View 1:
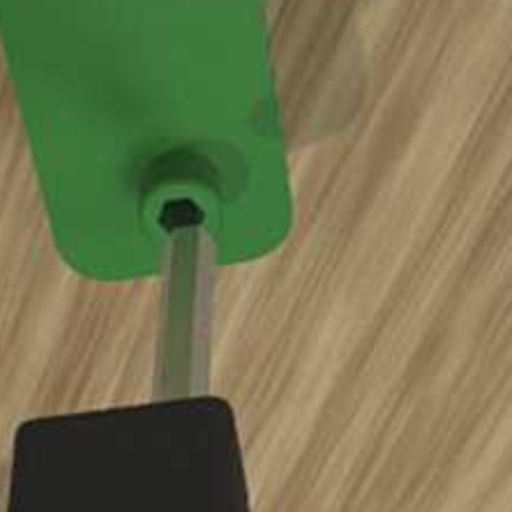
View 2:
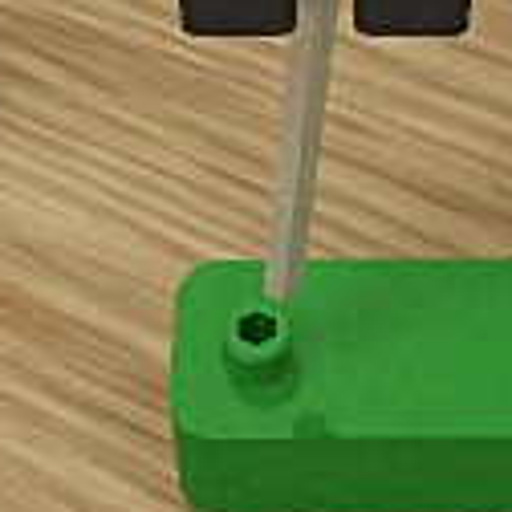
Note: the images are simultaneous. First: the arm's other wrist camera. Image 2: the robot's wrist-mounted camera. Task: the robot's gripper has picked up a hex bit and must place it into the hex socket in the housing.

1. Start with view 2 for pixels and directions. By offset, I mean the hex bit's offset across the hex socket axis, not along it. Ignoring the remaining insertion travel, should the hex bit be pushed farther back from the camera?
Yes.

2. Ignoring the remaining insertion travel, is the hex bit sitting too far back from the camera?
No.

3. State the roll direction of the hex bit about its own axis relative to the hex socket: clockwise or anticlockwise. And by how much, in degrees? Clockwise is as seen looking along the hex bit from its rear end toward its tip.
clockwise, 1°

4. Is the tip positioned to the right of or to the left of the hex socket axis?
right

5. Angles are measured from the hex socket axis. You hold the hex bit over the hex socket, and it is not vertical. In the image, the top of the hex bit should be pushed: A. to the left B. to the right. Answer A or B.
A

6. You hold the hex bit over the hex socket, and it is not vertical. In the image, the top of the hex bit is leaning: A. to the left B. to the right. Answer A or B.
B

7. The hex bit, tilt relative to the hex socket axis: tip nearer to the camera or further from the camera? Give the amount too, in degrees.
nearer, 2°
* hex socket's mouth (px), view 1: (181, 217)
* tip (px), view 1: (190, 244)
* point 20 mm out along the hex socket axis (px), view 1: (184, 338)
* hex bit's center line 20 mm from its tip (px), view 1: (182, 361)
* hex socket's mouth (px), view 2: (256, 328)
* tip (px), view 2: (282, 286)
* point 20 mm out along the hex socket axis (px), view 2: (251, 222)
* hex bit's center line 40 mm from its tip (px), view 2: (312, 28)
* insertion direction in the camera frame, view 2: [0.00, 0.74, 0.67]
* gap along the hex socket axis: 9.9 mm
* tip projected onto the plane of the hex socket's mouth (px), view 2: (284, 337)
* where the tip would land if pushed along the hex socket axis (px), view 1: (188, 188)
